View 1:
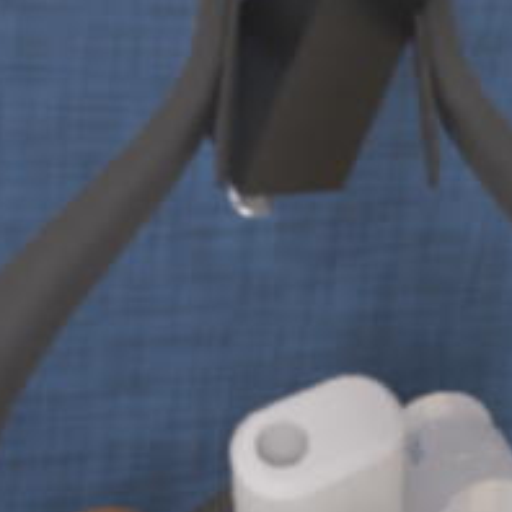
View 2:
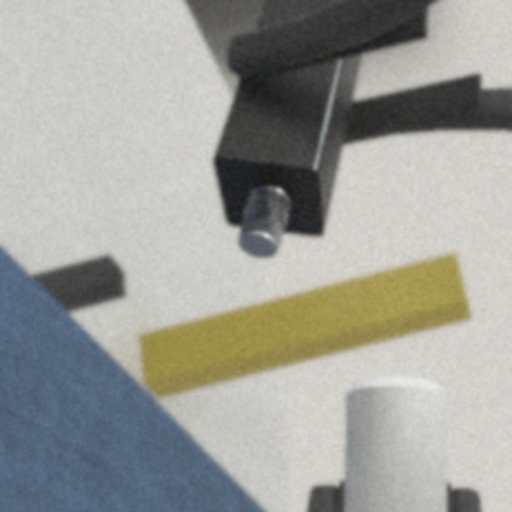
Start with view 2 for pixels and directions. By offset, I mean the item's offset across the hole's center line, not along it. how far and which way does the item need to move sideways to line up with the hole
25.6 mm right
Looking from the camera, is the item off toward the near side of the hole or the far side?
Far side
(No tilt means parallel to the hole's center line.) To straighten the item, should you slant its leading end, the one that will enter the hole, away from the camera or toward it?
away
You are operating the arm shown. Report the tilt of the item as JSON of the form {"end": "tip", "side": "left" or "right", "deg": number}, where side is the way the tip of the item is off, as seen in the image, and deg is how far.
{"end": "tip", "side": "left", "deg": 9}
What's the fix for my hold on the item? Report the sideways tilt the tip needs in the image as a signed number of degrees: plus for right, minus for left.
9°
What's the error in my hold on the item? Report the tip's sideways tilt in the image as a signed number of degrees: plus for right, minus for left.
-9°
